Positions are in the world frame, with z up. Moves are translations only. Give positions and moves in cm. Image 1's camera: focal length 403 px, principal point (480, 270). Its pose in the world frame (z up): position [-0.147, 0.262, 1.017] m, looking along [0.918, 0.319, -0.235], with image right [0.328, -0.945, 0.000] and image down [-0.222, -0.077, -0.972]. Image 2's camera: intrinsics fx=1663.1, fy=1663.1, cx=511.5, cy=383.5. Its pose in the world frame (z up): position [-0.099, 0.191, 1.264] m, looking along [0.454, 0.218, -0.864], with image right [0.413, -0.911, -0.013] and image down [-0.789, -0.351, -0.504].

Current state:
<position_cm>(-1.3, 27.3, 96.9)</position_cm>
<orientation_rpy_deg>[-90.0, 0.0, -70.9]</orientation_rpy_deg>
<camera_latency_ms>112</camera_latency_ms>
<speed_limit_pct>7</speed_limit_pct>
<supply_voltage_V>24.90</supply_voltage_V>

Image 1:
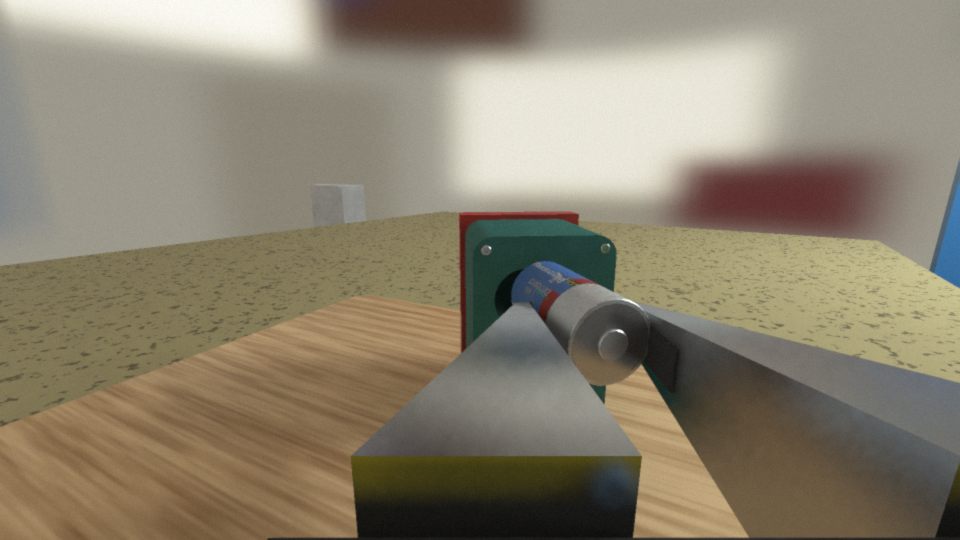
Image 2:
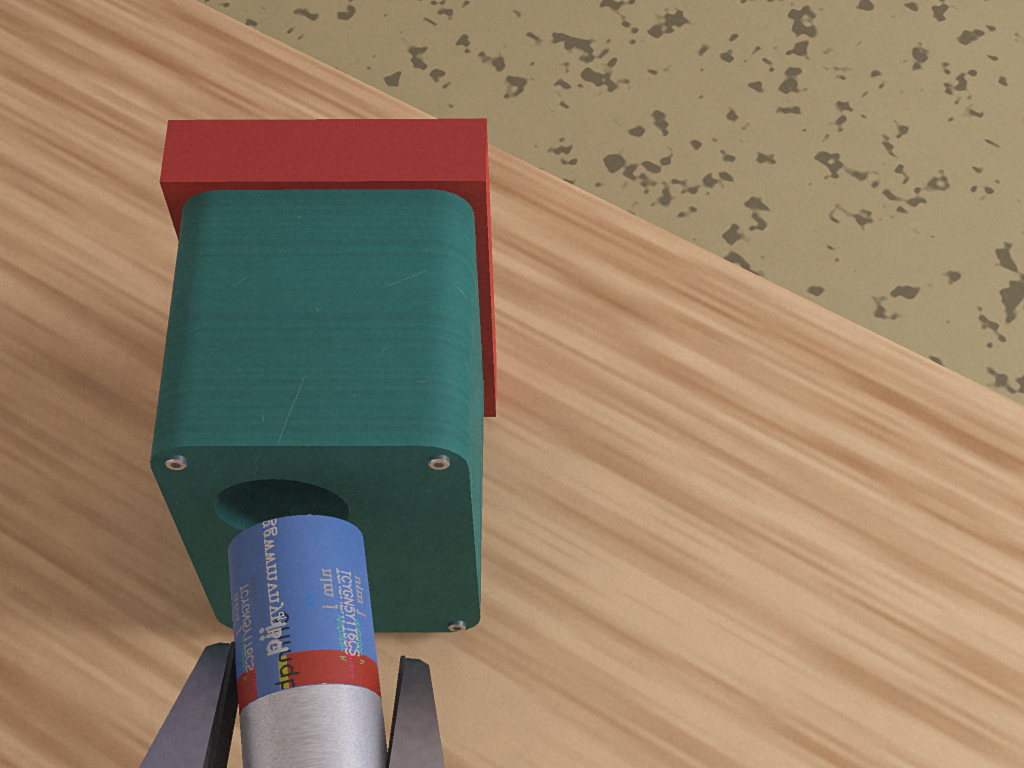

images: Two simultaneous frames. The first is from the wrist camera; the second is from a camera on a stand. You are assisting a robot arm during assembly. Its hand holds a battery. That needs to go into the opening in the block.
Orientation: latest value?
[-90.0, 0.0, -70.9]

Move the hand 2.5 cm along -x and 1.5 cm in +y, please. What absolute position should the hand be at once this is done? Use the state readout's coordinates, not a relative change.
(-3.8, 28.8, 96.9)

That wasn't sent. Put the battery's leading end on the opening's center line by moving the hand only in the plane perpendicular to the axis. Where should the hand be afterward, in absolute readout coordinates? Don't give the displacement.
(-1.5, 27.7, 96.3)
